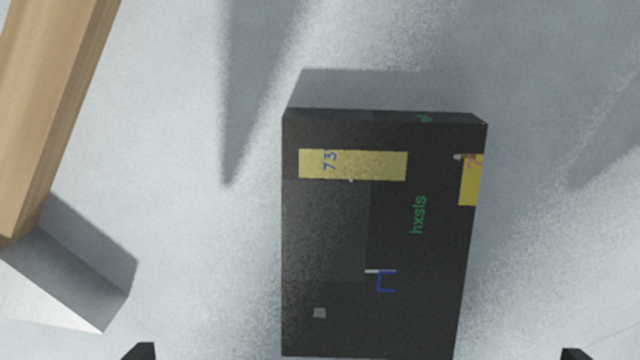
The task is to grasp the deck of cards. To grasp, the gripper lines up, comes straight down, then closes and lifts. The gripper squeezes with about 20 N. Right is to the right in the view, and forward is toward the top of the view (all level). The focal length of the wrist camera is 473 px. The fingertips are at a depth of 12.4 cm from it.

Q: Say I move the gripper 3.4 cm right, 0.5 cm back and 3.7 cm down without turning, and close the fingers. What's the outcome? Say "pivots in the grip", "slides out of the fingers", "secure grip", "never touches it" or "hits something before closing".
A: hits something before closing

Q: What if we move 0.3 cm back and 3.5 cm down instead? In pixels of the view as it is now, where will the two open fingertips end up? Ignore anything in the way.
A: (191, 288) and (508, 292)
